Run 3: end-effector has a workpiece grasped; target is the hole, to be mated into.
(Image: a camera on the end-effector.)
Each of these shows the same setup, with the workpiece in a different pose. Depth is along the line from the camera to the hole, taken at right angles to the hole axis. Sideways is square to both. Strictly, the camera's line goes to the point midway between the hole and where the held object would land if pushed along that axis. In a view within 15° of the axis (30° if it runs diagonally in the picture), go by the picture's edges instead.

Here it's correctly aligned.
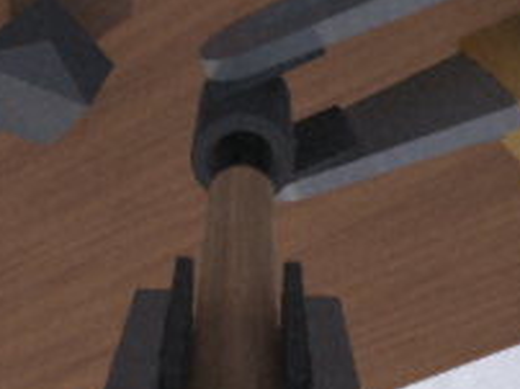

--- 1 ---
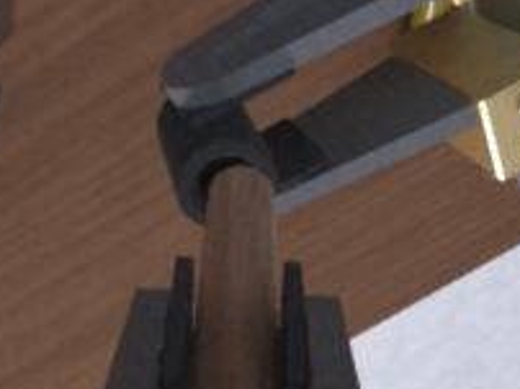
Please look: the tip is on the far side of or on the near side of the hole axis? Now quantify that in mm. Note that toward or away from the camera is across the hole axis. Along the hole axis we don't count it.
Near side, 3.2 mm

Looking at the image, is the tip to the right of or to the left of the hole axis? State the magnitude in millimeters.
Right, 1.5 mm

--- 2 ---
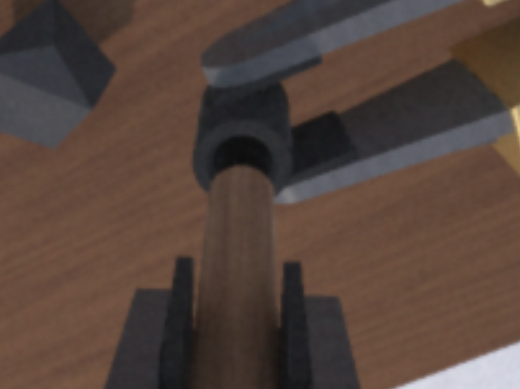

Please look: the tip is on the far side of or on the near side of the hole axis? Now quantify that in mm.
Near side, 2.9 mm

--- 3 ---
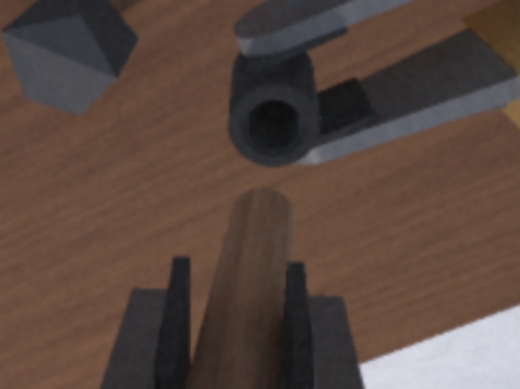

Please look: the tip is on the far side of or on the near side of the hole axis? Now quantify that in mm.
Near side, 0.3 mm

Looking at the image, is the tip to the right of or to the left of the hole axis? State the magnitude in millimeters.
Left, 1.9 mm

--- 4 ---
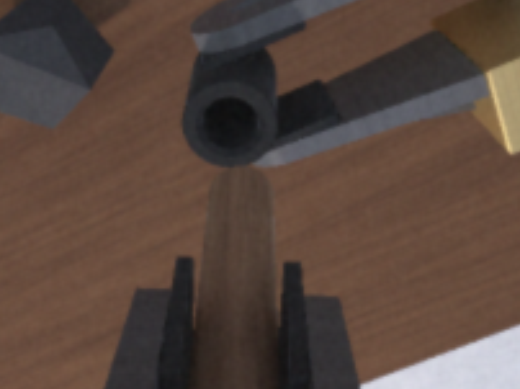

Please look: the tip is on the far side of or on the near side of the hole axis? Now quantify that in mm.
Near side, 0.3 mm

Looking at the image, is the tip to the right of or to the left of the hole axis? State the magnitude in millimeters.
Right, 2.5 mm

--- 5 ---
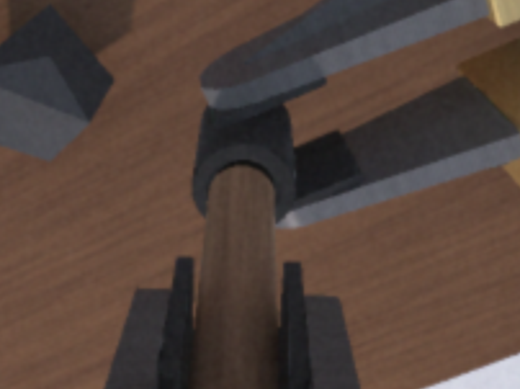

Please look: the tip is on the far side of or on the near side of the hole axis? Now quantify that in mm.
Near side, 3.9 mm

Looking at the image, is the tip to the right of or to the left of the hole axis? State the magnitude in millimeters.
Left, 0.3 mm
